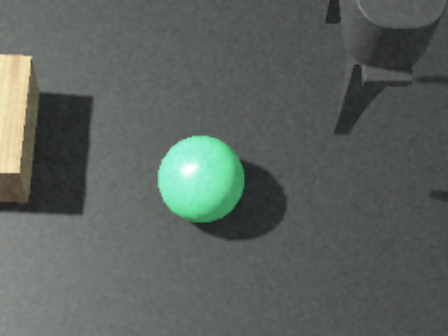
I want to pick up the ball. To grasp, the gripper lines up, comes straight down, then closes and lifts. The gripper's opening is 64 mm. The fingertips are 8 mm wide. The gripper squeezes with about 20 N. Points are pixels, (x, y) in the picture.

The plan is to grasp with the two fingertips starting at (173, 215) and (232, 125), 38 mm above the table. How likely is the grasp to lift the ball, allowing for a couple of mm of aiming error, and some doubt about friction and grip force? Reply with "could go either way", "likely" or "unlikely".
could go either way
